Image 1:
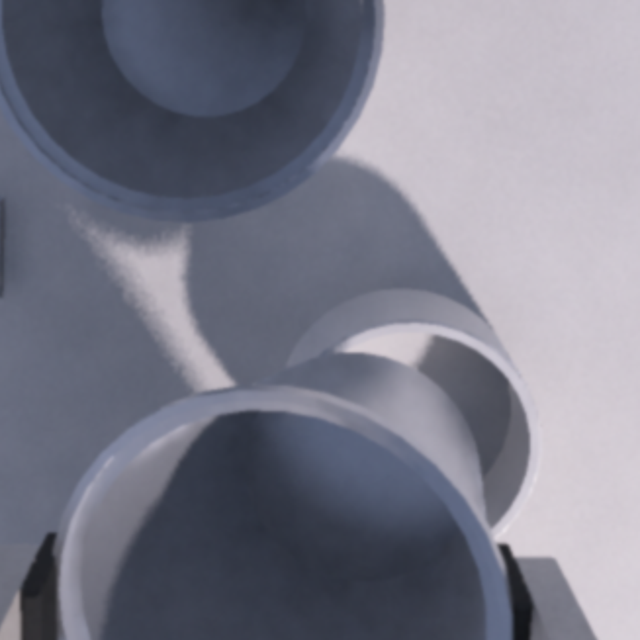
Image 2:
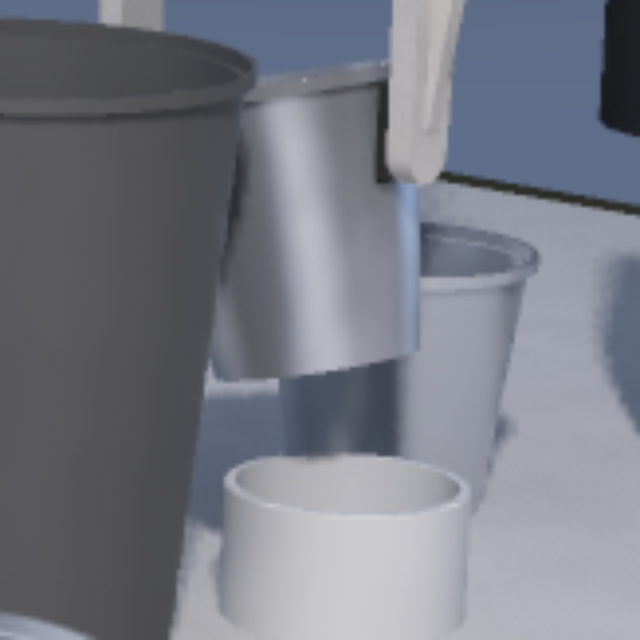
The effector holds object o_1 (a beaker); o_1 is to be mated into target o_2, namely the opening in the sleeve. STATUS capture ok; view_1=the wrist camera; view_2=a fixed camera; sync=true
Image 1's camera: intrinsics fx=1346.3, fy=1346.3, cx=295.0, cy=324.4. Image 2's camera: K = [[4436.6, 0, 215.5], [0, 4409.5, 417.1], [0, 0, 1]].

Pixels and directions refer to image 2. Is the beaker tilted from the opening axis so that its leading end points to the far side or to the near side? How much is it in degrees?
Near side, 7°
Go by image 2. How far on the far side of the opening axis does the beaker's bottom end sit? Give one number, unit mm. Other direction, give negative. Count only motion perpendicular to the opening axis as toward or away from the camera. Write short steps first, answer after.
Image 2: leading end at [317, 362], opening at [347, 483]
Image 1: leading end at [357, 470], opening at [409, 449]
Let g be the gap along the axis, d the offset away from image 2's camera, and s the offset to the right in image 2
s ≈ -5.3 mm
In image 2 it looks 17.7 mm out along the axis: 0.97 g + 0.25 d = 17.7
In image 1 it looks 1.0 mm out along the axis: 0.34 g - 0.9 d - 0.28 s = 1.0
Solving: g = 16.5 mm, d = 6.8 mm
=> 6.8
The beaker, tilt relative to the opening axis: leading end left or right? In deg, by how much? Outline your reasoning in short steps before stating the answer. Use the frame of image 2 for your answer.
Leading end at [317, 362]
30 mm back along its center line: [287, 164]
If it were straight, that would be at [327, 165]
The difference has a component of 40.4 px left
At about 6.78 px/mm, that's 40.4 / 6.78 = 6.0 mm
Its tail end leans asin(6.0 / 30) = 12° that way, so its leading end points right
=> Right, 12°
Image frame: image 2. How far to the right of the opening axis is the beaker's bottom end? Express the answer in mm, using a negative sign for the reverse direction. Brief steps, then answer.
Leading end at [317, 362], opening at [347, 483]
Gap along the axis ≈ 16.6 mm
Pushed straight in, it lands at [312, 470]
Its miss has a component of 35.6 px left
Scale that way ≈ 6.73 px/mm
Offset = 35.6 / 6.73 = 5.3 mm
=> -5.3
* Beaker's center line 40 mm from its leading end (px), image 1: [279, 606]
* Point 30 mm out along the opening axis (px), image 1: [431, 534]
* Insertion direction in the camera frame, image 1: [0.00, -0.24, 0.97]
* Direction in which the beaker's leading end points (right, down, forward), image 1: [0.23, -0.23, 0.94]
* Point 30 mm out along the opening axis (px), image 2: [357, 286]
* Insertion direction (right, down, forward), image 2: [-0.04, 0.97, 0.24]
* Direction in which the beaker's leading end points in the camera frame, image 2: [0.15, 0.98, 0.10]
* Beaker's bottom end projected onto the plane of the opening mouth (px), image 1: [351, 429]
